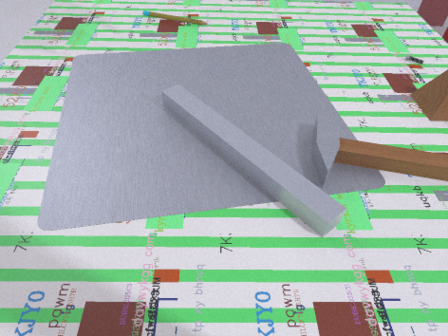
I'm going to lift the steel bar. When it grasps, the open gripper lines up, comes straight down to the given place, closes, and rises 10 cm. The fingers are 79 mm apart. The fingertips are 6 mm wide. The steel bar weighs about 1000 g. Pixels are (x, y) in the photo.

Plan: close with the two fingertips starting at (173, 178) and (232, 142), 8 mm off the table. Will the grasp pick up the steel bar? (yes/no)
no
